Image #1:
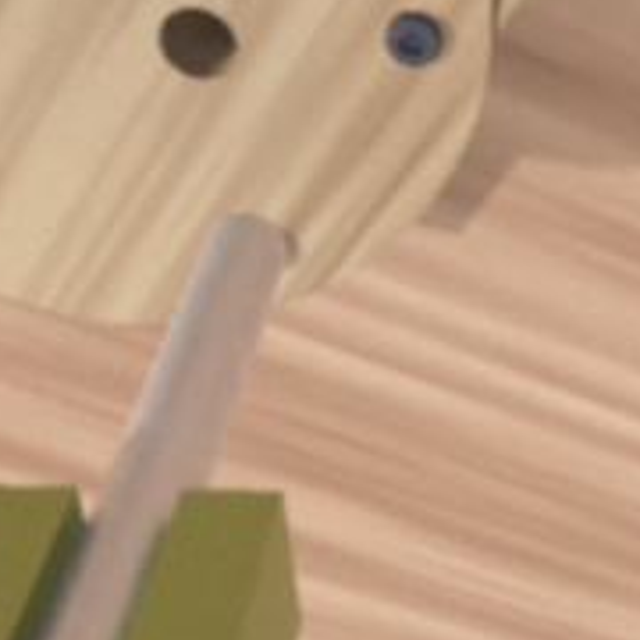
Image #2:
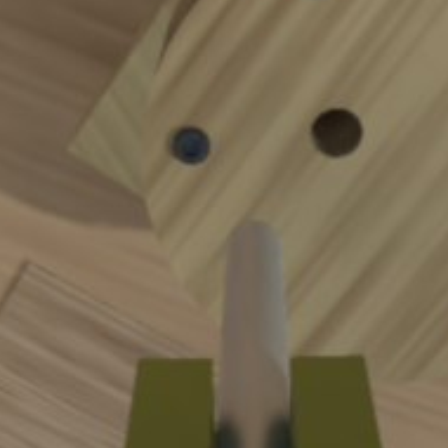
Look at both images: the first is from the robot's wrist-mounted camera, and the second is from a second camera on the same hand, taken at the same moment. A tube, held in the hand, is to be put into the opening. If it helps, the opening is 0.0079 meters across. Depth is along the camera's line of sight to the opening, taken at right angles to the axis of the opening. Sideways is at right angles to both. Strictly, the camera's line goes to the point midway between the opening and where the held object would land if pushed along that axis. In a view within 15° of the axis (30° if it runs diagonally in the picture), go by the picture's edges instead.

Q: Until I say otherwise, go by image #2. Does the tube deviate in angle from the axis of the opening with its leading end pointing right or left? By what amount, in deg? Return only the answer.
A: 1° right
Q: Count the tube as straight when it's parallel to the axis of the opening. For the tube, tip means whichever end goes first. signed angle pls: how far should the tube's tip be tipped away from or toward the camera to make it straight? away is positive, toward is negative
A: +2°
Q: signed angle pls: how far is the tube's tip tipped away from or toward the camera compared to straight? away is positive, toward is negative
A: -2°
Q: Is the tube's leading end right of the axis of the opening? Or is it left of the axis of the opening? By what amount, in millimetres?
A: 12.6 mm left
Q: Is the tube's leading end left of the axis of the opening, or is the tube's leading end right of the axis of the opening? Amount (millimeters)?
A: 12.6 mm left
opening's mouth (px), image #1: [197, 43]
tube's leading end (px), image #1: [248, 247]
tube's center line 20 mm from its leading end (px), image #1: [193, 390]
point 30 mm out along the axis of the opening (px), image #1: [117, 199]
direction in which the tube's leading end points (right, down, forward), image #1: [-0.01, -0.58, 0.82]
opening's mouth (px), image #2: [336, 133]
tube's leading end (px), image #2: [253, 244]
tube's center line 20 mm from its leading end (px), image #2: [253, 334]
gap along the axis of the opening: 37.5 mm
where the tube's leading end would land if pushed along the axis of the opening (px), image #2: [251, 136]
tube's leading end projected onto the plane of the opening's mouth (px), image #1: [325, 43]
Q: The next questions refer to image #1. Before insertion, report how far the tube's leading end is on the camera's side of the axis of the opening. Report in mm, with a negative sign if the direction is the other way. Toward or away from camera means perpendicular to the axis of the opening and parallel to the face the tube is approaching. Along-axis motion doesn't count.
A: 6.2
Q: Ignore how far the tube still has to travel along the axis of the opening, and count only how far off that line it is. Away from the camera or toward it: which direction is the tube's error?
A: Toward the camera.
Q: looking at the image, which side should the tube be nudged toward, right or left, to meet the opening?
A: left
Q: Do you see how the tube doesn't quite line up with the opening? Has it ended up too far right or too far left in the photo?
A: It's ended up too far right.
